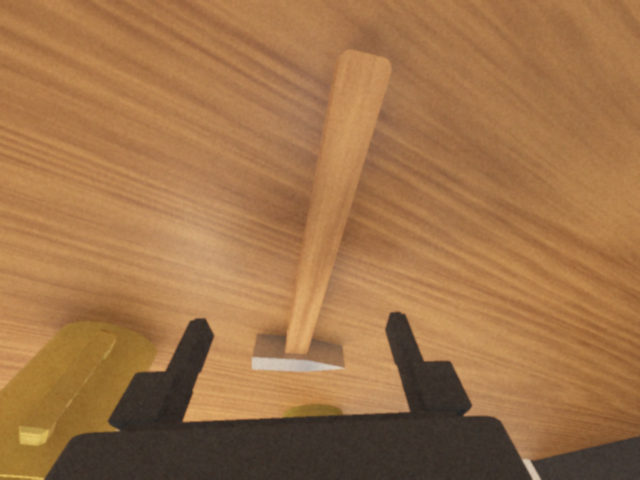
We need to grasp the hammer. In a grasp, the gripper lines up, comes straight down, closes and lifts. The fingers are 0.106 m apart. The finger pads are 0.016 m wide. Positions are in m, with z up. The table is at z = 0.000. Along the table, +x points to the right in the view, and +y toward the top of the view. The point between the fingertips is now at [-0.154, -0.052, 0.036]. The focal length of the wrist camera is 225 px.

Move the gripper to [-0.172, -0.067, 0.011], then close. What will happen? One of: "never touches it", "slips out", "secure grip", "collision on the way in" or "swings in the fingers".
secure grip

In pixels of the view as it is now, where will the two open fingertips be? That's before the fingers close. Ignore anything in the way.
[203, 309] and [349, 304]
